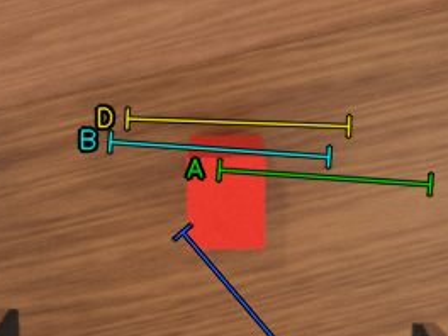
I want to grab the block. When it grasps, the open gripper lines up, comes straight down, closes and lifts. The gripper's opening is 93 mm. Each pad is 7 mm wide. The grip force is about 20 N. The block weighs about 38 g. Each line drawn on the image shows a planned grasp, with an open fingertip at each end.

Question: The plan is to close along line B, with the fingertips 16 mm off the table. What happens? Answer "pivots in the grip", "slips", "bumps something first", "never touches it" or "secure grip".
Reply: secure grip
